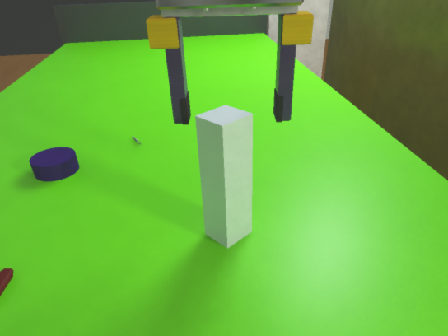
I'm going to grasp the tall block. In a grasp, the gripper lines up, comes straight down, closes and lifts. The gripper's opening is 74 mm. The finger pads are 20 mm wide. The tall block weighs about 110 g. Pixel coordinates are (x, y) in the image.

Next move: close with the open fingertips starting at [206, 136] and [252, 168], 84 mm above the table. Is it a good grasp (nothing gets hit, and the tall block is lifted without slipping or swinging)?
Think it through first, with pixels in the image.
Way in: clear.
The fingers overlap it by 33 mm from their tips.
Width at the pads: 34 mm
Once gripped, the pads press on it head-on.
Weight: about 110 g
Center of mass: [226, 179], 5 mm horizontally from the middle of where it's gripped
The pads can hold that.
Answer: Yes
